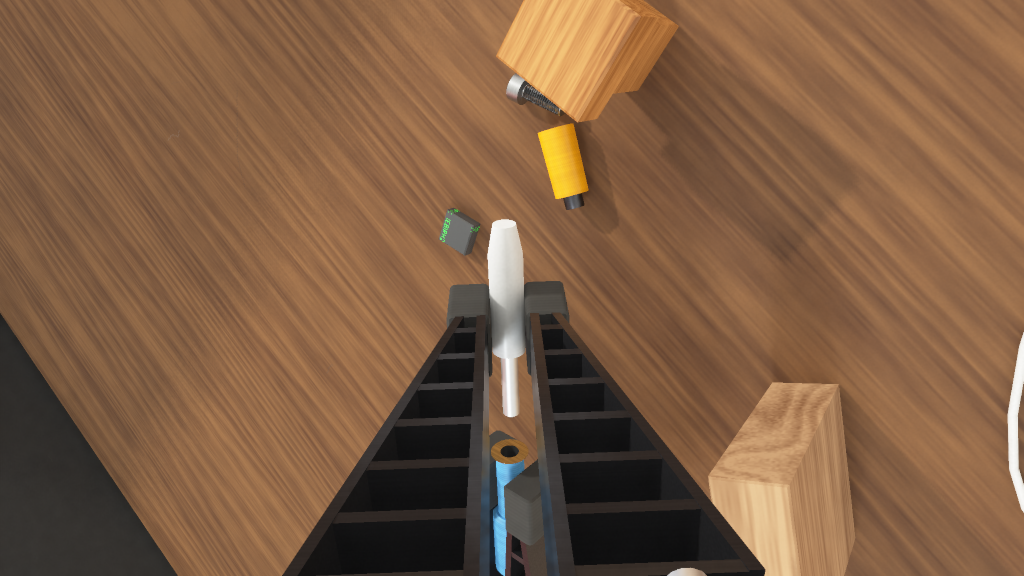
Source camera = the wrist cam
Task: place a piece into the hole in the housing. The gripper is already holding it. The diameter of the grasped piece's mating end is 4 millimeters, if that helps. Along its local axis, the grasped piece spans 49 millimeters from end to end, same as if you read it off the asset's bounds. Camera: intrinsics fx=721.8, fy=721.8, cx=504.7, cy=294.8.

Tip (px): (511, 413)
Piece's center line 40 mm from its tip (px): (505, 261)
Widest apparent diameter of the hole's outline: 18 px
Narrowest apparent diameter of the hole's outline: 12 px
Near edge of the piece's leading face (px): (511, 417)
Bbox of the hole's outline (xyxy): [500, 445, 518, 457]
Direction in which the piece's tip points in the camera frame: [0.03, 0.88, 0.47]
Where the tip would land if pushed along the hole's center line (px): (512, 449)
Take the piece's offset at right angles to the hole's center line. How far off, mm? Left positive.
-0.8 mm
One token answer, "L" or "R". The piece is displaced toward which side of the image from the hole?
R
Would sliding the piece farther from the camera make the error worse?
Yes
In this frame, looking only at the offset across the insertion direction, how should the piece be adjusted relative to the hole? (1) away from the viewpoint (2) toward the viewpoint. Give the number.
2
